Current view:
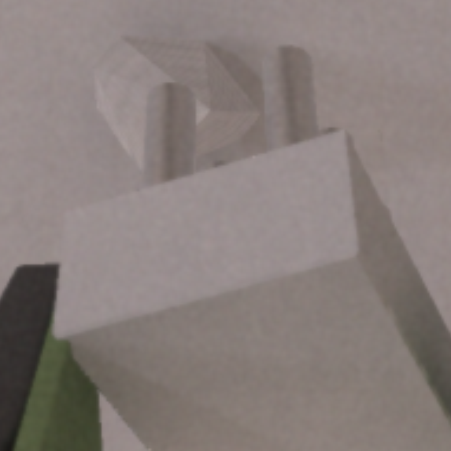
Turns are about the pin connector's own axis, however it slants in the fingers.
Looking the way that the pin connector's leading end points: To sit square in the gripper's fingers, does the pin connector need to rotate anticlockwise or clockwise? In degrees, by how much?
19° clockwise
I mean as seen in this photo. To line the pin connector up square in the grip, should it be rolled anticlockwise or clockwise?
Clockwise
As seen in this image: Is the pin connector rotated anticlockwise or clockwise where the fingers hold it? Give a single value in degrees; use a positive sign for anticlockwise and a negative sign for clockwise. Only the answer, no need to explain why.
19
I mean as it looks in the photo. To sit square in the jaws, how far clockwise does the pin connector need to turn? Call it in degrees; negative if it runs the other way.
19
